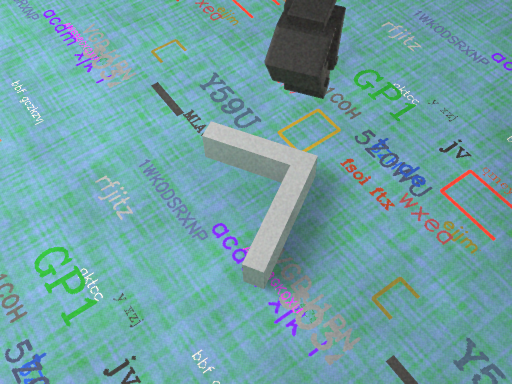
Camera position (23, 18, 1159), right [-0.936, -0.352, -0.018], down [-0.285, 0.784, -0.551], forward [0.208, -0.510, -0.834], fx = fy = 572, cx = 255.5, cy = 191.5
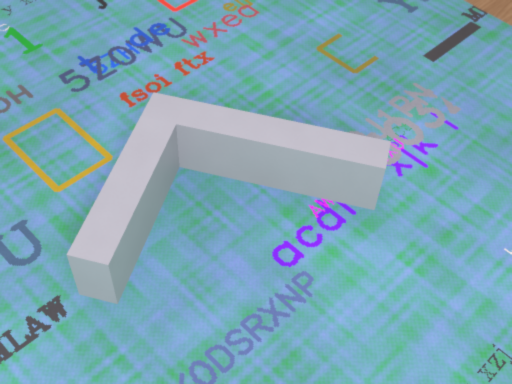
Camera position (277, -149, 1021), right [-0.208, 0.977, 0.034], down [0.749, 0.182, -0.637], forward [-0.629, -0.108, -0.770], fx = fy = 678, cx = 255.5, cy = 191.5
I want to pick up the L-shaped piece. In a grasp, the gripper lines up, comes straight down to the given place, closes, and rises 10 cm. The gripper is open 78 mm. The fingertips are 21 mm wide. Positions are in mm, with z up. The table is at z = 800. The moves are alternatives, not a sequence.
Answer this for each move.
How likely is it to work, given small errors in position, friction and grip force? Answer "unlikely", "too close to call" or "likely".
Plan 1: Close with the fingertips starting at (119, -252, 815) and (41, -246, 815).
unlikely
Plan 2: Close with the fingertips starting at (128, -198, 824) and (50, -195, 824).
too close to call
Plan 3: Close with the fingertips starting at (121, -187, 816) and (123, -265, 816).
likely
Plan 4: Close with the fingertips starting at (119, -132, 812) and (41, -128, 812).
likely
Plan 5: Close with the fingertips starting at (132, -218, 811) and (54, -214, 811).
unlikely
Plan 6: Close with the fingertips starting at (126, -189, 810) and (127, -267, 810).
likely
